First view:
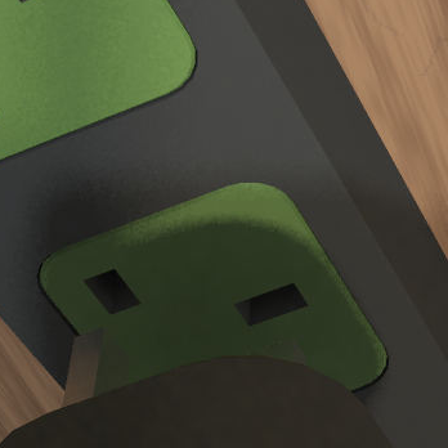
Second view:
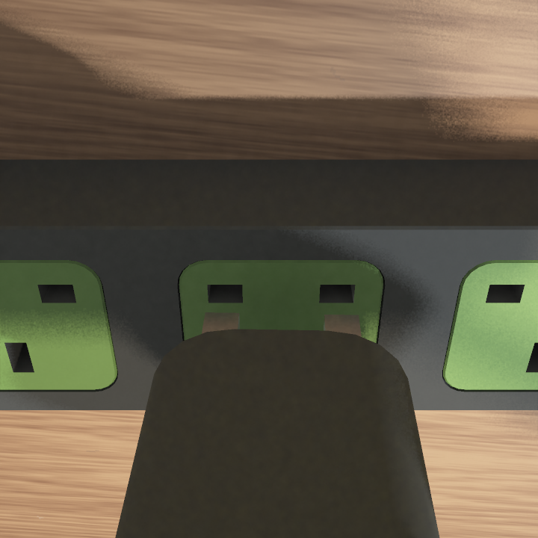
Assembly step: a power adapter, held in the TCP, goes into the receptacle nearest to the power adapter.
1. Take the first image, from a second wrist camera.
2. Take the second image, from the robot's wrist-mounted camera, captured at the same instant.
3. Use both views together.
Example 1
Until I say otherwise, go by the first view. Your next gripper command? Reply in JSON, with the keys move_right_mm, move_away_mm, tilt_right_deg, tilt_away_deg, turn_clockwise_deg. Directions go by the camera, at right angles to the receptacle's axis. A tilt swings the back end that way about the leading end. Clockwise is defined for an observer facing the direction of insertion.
{"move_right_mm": 0.0, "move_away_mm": 0.0, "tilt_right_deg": -1, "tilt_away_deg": -1, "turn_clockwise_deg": 0}
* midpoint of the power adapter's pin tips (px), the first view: [215, 374]
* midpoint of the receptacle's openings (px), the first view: [219, 323]
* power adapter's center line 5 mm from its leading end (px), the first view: [214, 408]
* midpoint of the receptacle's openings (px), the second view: [280, 330]
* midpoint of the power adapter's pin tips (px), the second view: [281, 358]
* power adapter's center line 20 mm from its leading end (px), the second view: [279, 438]
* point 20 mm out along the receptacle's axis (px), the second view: [282, 402]
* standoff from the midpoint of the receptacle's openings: 8.2 mm
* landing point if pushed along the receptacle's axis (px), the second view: [280, 330]
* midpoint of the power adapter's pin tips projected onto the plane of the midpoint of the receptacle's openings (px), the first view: [219, 323]
